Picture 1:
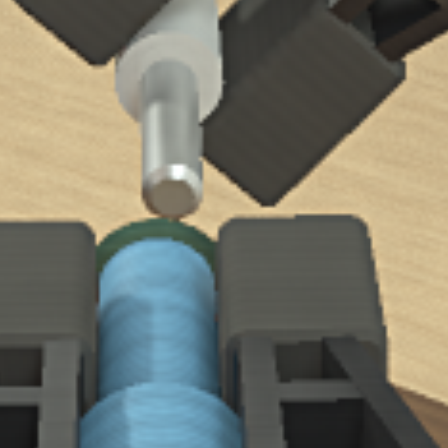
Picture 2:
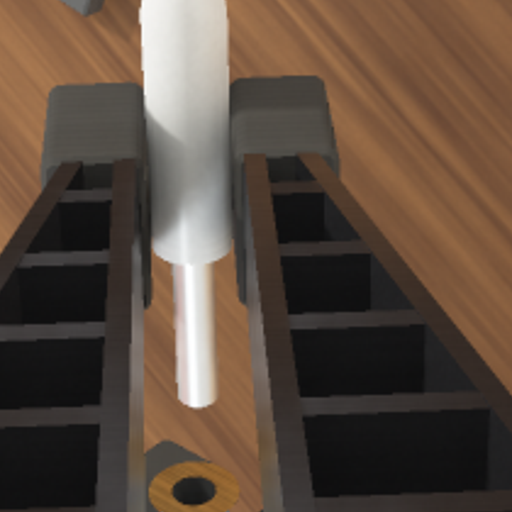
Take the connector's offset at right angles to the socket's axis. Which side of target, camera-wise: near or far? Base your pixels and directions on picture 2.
Near.
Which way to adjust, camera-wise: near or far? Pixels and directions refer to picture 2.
Far.
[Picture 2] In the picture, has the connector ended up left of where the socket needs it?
No
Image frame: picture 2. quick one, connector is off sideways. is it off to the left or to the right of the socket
to the right
